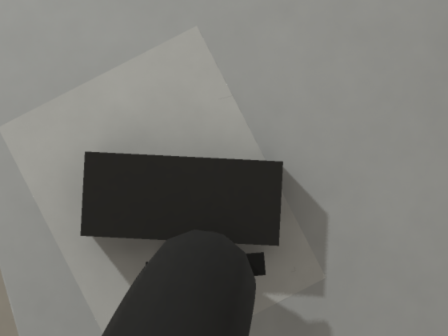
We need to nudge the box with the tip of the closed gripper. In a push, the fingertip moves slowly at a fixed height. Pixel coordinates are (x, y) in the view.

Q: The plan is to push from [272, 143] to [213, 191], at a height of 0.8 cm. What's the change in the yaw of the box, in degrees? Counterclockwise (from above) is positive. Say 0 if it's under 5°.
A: -20
